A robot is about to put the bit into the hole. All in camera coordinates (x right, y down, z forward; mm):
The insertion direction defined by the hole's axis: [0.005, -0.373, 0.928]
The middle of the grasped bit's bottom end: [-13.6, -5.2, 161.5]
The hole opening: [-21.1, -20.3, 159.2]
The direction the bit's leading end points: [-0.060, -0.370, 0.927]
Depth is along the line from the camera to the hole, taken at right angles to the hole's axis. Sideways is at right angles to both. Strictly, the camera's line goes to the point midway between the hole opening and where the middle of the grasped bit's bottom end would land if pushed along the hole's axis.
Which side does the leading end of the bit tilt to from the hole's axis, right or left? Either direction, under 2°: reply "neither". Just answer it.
Left

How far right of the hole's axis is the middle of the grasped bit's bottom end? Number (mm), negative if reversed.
12.3

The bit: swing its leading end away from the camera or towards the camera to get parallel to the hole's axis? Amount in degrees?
1° towards

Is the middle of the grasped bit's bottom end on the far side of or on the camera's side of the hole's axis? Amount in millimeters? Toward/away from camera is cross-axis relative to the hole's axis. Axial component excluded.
11.3 mm to the far side
